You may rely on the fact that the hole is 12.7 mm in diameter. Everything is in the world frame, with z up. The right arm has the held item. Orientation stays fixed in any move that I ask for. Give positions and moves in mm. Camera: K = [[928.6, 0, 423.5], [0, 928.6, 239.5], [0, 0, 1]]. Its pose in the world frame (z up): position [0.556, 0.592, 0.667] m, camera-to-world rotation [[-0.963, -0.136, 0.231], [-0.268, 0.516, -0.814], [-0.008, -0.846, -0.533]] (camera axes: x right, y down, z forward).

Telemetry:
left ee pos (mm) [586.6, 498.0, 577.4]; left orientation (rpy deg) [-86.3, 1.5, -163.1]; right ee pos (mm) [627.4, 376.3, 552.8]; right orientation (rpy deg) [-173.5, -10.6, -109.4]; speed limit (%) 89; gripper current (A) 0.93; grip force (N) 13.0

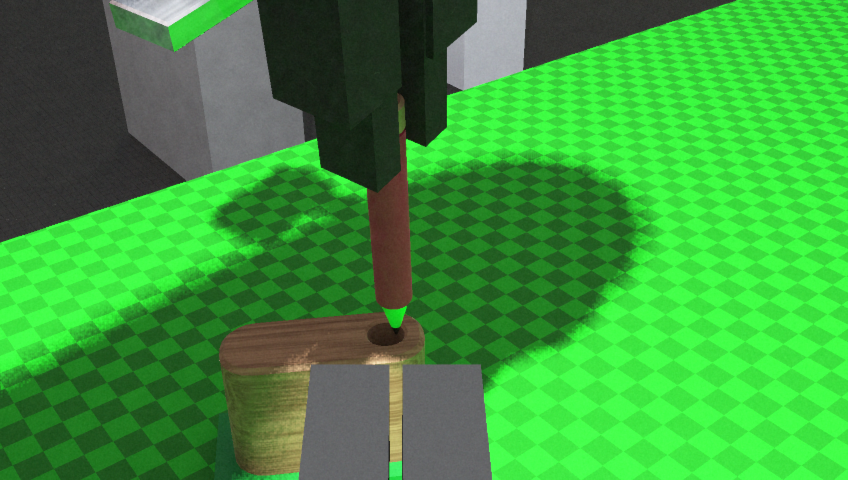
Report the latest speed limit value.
89%
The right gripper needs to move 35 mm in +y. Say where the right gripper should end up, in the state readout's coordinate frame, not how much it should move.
[627.4, 411.3, 552.8]
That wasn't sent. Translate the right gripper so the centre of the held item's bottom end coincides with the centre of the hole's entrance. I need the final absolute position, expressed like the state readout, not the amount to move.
[631.5, 375.0, 551.3]
